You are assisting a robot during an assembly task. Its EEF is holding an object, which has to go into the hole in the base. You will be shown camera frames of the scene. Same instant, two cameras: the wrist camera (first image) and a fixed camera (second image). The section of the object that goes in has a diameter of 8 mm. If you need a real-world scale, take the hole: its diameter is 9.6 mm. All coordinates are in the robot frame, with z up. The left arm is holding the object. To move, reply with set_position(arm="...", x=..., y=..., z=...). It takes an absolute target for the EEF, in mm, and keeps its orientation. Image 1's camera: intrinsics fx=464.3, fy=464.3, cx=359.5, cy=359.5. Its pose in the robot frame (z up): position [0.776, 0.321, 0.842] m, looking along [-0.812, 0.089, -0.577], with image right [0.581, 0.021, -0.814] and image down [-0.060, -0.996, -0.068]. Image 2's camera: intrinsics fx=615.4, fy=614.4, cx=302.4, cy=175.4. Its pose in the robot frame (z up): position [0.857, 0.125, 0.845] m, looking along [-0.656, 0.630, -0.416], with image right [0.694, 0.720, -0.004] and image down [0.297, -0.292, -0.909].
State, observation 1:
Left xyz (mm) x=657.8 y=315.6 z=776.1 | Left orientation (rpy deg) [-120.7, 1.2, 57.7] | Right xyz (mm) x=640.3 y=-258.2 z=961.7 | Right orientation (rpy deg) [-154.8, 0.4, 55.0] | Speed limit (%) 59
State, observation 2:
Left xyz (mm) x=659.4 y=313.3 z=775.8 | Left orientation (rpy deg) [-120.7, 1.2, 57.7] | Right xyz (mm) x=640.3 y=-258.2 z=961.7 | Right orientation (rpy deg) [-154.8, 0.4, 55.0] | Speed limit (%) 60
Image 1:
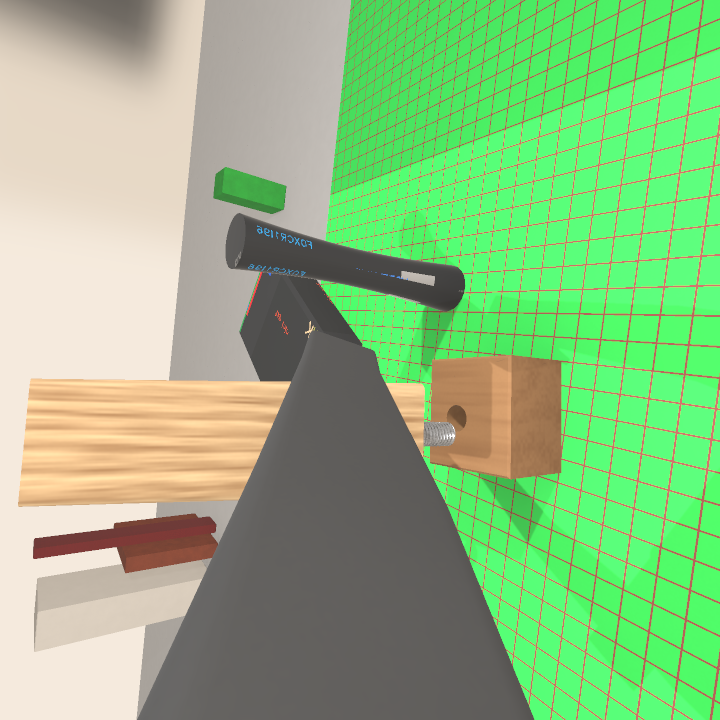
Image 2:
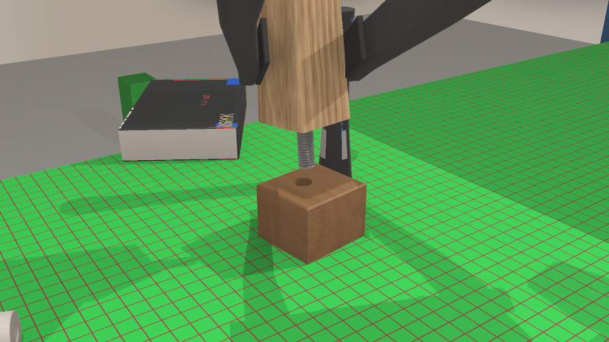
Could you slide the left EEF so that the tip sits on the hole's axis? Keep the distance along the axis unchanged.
set_position(arm="left", x=651.5, y=318.0, z=775.8)
